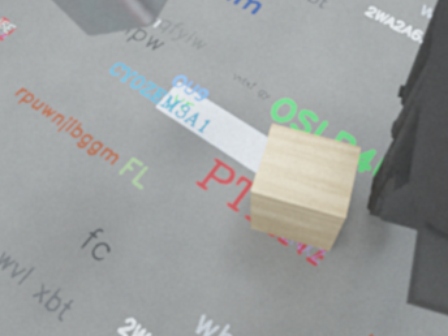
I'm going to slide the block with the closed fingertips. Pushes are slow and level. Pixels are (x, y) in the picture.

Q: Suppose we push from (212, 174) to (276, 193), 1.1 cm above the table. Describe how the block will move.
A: It slides along with almost no turn.
